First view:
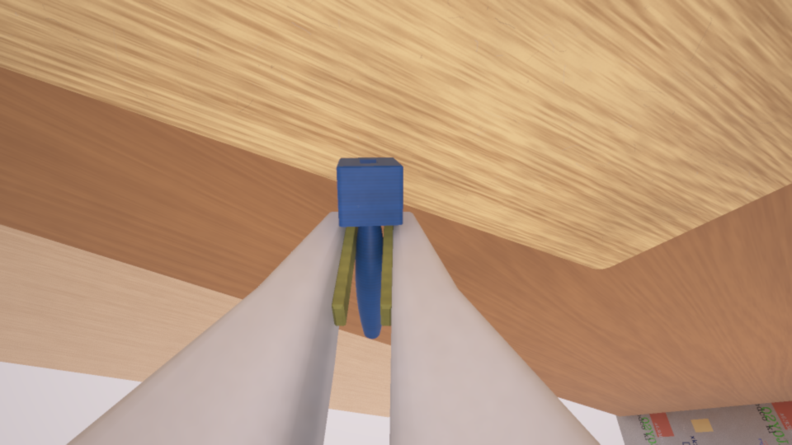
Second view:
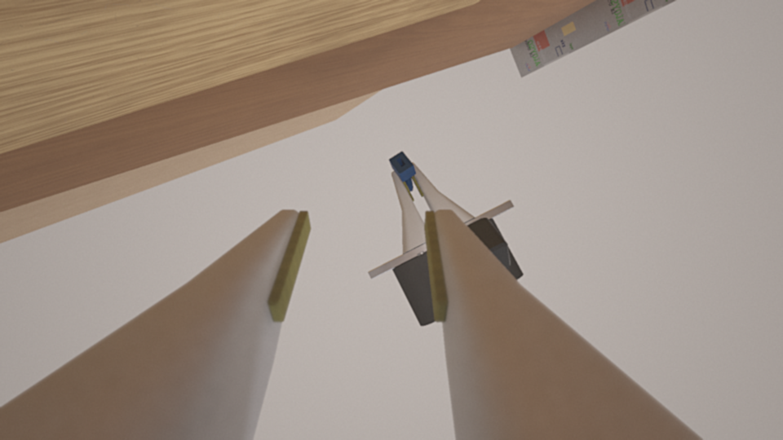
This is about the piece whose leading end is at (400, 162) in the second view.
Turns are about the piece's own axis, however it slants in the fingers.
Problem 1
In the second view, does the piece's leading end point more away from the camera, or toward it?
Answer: Toward
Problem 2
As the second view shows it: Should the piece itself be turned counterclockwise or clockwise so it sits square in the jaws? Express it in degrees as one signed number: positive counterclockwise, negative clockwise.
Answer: -7
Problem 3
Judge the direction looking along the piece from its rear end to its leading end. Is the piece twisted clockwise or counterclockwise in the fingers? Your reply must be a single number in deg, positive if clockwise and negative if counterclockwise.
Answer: 7
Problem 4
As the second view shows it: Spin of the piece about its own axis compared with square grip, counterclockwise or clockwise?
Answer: Counterclockwise
